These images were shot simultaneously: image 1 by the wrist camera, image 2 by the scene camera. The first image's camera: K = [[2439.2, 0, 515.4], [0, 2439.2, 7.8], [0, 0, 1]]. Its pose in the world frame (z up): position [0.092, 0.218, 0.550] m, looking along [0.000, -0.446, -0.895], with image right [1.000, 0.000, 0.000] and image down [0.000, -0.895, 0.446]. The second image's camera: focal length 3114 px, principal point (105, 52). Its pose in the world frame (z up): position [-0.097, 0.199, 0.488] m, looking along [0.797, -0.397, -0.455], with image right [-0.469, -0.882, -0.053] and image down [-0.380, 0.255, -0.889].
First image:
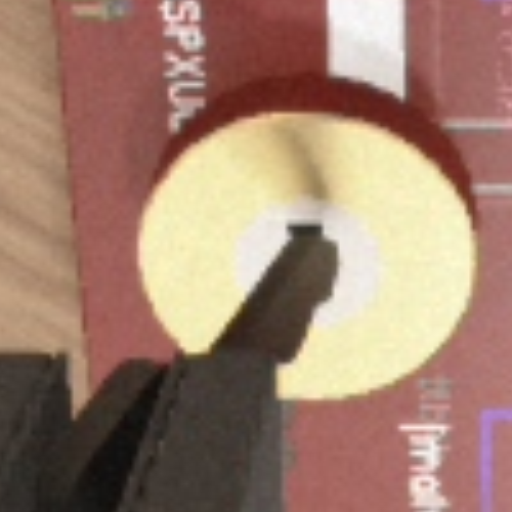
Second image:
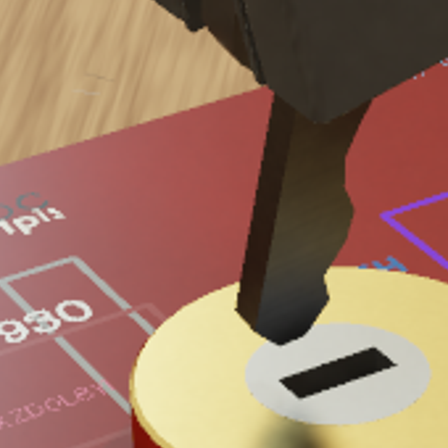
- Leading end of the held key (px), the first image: (325, 253)
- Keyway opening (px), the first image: (306, 262)
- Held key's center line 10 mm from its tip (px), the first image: (283, 312)
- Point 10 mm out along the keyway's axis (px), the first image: (298, 322)
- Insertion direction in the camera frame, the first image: [0.00, -0.45, 0.90]
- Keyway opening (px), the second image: (337, 373)
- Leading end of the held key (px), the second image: (282, 330)
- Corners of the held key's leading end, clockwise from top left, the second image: (259, 324), (285, 313), (305, 335), (279, 347)
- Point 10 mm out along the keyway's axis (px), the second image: (334, 259)
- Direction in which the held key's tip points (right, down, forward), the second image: [-0.09, 0.74, 0.67]
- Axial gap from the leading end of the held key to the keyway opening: 3.9 mm
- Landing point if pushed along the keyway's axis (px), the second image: (284, 373)
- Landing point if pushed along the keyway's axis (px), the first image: (328, 230)

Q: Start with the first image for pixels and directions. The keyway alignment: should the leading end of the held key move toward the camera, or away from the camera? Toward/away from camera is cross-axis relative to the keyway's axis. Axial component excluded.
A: Away

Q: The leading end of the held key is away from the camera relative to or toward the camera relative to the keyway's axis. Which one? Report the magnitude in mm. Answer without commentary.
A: 3.7 mm toward

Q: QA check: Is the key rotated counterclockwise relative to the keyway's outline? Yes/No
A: Yes

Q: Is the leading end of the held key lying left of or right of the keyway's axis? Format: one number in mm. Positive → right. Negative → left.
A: 1.6

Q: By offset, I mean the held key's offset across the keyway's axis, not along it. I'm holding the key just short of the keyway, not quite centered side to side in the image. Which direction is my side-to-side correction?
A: Leftward.

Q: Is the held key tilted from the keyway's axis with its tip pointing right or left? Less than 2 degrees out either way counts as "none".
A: Right

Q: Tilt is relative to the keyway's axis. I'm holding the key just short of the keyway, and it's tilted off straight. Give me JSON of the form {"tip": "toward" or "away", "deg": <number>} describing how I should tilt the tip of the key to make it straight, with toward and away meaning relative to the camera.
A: {"tip": "away", "deg": 3}

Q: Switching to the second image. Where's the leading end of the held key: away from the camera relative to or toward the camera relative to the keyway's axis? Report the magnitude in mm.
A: 0.1 mm away
